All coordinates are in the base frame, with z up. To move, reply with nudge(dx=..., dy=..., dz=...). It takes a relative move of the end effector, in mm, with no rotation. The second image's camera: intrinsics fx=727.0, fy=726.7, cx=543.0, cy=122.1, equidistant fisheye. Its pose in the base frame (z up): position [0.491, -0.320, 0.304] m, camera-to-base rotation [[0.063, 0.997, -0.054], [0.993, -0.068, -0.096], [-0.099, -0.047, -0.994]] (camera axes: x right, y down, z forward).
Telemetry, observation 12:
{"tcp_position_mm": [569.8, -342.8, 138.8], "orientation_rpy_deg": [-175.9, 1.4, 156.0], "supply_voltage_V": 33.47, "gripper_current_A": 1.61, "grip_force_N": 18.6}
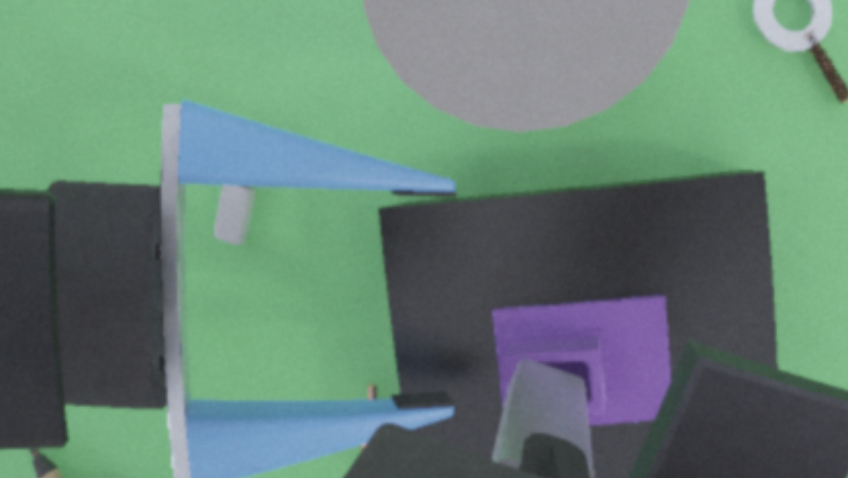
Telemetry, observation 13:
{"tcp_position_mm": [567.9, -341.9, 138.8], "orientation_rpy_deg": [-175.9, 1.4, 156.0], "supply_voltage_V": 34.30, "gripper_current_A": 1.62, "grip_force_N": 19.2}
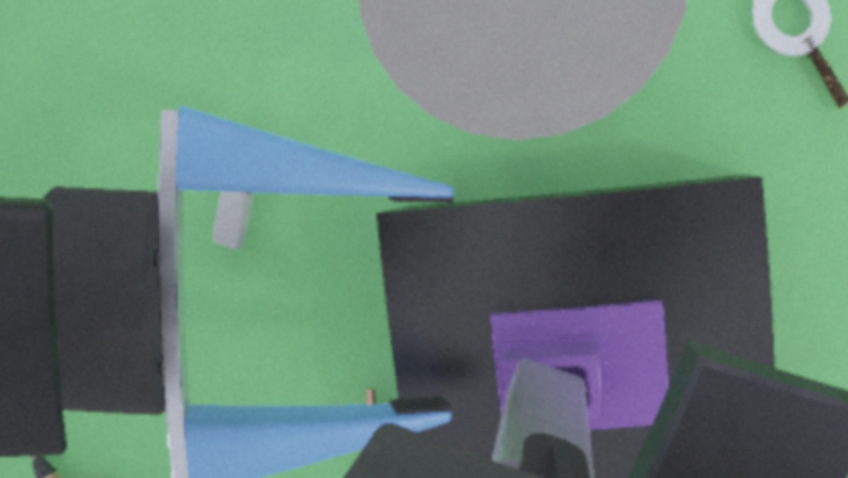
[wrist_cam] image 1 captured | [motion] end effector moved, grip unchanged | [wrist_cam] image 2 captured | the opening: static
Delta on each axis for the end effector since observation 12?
[-1.9, 0.9, 0.0]
